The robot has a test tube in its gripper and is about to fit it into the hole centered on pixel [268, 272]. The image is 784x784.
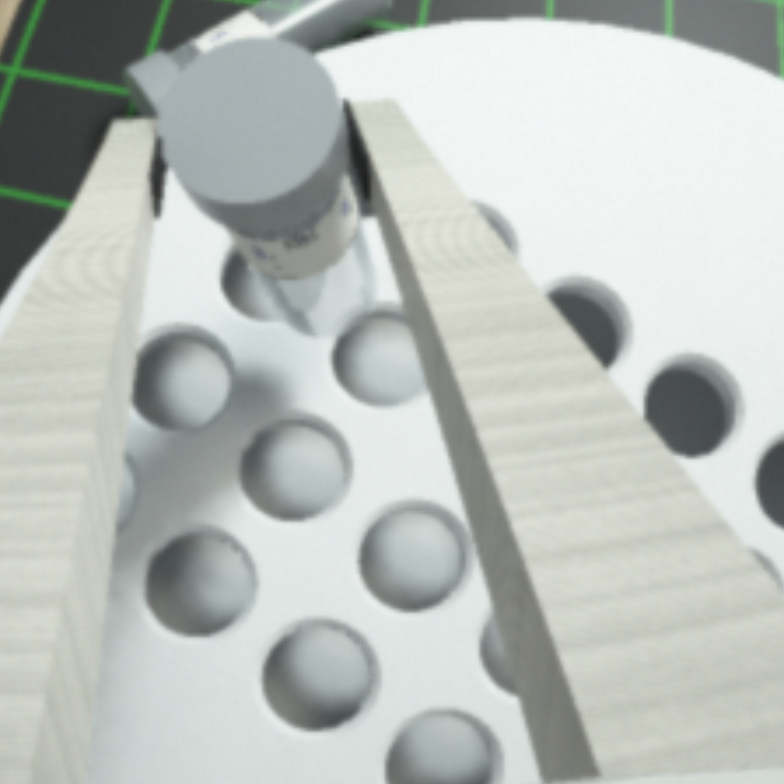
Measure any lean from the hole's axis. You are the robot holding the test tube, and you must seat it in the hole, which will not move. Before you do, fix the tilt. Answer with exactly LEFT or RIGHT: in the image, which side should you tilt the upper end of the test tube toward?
RIGHT

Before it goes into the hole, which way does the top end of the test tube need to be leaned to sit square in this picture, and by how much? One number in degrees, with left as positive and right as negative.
-10°

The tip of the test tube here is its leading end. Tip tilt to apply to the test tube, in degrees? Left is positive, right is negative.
+10°

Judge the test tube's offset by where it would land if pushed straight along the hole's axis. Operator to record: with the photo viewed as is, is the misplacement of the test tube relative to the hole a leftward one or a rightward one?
Rightward

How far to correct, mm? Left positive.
10.8 mm

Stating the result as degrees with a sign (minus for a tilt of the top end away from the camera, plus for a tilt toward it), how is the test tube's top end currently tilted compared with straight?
+3°

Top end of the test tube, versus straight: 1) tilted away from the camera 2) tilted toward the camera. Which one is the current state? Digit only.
2

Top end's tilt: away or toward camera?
toward

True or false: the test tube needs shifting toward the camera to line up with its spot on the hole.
False

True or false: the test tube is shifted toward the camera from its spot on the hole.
True
